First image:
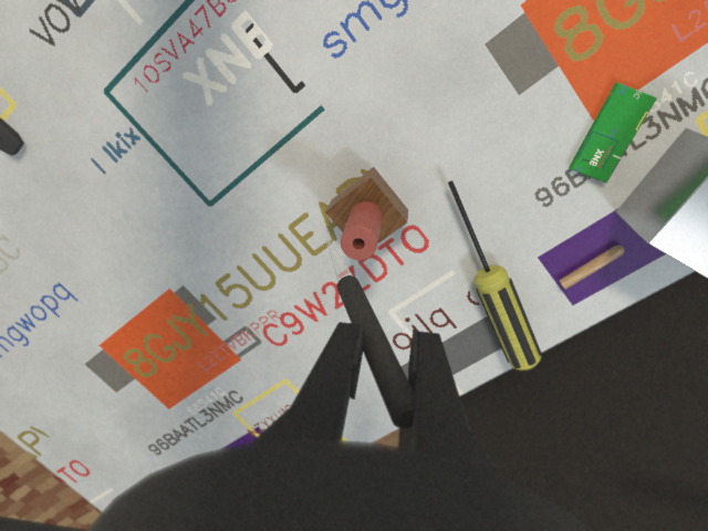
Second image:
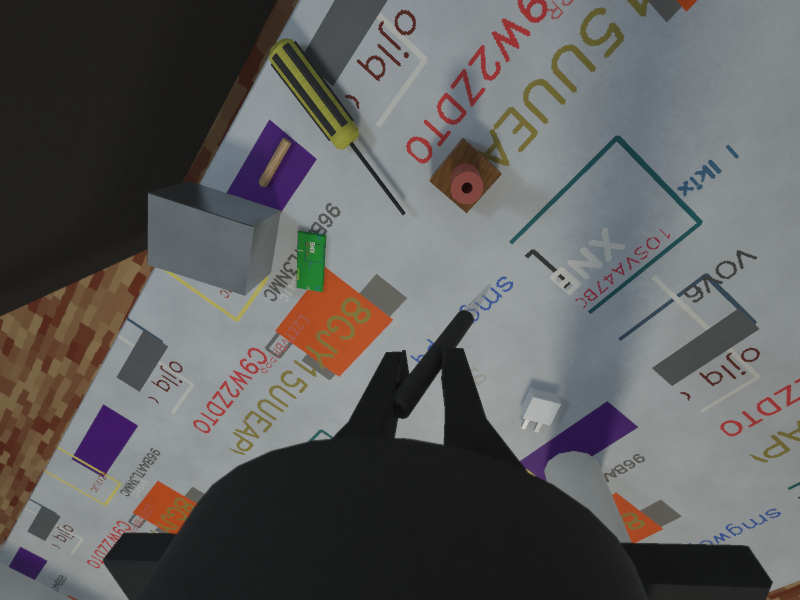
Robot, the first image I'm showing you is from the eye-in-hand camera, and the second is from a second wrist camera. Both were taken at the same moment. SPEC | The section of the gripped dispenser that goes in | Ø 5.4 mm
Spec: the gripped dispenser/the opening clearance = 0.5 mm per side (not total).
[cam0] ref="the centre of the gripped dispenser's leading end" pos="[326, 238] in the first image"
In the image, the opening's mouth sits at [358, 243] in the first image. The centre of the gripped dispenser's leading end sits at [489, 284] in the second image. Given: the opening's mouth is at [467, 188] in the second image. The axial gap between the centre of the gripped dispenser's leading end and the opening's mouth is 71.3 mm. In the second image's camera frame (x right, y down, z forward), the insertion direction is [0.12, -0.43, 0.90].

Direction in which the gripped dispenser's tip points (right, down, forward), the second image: [0.45, -0.41, 0.79]
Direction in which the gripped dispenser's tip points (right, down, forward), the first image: [-0.23, -0.45, 0.86]
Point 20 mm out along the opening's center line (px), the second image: [468, 194]
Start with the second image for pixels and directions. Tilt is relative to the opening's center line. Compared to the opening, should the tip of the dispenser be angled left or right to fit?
Left.
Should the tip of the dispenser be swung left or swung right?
It should be swung left.
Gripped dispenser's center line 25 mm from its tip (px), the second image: [472, 308]
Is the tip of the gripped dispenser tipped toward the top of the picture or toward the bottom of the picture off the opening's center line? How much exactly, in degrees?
1° up
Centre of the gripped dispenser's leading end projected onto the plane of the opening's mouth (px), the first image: [351, 182]
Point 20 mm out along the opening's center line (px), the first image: [353, 260]
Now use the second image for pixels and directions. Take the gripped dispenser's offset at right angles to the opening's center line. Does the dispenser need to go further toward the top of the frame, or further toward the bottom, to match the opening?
Further toward the top
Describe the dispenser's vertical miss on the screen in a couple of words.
Too far down
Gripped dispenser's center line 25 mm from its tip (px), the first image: [341, 271]
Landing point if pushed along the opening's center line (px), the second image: [480, 239]
